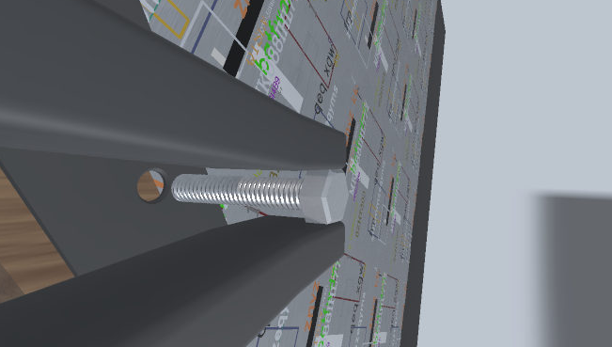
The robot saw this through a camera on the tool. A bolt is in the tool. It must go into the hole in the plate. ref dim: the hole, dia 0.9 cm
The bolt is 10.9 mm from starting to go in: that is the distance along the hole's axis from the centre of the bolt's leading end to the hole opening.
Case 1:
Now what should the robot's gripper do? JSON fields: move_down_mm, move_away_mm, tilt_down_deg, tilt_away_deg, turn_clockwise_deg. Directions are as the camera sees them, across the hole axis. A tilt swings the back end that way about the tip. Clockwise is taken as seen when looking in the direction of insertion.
{"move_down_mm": 0.0, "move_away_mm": -0.1, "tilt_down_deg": 0, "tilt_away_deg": 0, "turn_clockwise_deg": 0}
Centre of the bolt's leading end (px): (182, 187)
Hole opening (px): (154, 186)
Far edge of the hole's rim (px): (167, 186)
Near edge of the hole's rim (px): (139, 185)
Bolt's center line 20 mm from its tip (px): (240, 190)
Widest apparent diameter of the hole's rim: 31 px
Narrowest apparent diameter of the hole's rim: 28 px
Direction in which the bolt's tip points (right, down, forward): [-0.94, -0.01, 0.33]
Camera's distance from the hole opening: 12.0 cm
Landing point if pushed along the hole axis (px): (154, 186)
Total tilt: 0°
